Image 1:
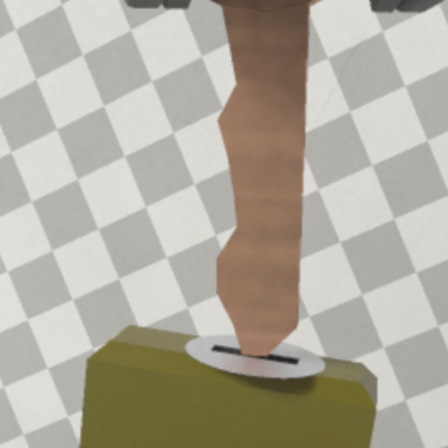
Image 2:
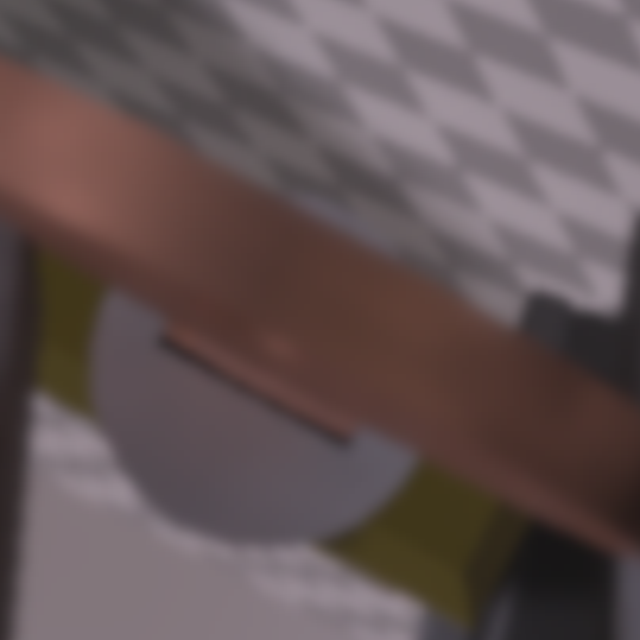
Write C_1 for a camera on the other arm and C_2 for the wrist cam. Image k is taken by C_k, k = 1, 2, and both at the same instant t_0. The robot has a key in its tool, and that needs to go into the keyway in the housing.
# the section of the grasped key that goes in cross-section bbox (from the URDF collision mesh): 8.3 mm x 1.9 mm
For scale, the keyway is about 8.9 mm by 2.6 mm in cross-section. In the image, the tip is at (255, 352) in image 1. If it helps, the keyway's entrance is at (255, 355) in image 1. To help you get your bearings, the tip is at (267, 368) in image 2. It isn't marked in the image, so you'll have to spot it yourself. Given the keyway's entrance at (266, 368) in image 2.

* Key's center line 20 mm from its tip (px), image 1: (260, 150)
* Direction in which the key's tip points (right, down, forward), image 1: [-0.01, 0.96, 0.27]
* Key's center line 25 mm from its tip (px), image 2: (270, 335)
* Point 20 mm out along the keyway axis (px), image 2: (326, 370)
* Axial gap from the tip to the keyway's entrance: 0 mm
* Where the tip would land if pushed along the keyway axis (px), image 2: (266, 368)
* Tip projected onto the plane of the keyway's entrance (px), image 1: (255, 355)
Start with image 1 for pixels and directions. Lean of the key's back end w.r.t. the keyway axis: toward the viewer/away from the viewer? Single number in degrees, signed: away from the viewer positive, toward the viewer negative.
0
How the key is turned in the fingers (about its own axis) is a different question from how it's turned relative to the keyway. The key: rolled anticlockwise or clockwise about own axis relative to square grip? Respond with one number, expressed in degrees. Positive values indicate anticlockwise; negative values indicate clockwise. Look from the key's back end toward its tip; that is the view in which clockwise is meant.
-27
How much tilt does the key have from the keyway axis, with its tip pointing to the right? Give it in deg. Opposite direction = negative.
6
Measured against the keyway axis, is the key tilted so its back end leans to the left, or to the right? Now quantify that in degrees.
6 degrees left
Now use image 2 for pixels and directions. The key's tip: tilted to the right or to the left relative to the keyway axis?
Right
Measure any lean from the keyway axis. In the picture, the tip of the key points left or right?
right
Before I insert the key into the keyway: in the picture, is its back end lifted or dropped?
Lifted
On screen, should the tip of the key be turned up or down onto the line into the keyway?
up
